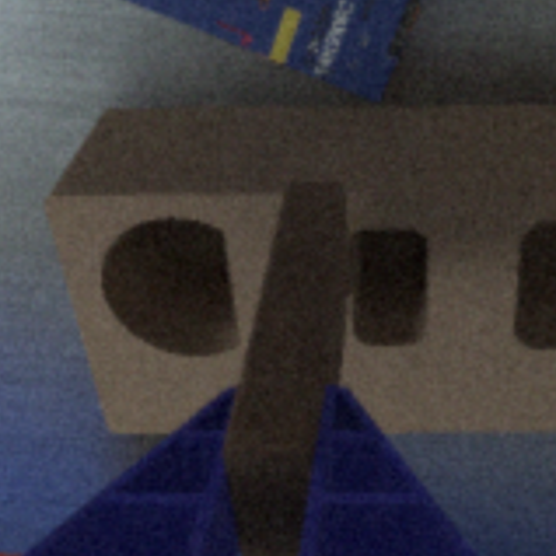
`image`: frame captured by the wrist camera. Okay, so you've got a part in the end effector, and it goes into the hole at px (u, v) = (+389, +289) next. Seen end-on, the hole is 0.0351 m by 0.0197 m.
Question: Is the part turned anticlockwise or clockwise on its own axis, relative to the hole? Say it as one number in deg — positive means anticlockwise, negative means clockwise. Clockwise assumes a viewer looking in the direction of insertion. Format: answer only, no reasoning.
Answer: 0
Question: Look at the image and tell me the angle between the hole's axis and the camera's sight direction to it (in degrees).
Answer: 34°
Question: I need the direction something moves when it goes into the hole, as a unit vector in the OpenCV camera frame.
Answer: [0.00, -0.62, 0.78]
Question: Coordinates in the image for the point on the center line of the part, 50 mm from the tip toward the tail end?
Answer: (297, 373)
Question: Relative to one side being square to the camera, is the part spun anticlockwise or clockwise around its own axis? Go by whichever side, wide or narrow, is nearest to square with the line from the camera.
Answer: Anticlockwise
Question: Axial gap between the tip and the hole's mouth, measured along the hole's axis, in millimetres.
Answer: 9.3 mm
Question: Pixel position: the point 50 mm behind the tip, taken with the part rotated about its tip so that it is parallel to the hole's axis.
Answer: (297, 373)
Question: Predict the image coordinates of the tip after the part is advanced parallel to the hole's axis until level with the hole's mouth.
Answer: (322, 218)
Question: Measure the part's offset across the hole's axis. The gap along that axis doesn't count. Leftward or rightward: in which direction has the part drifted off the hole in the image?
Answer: Leftward
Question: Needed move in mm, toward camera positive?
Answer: -18.4 mm
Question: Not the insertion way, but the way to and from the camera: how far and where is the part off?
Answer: 18.4 mm too close to the camera
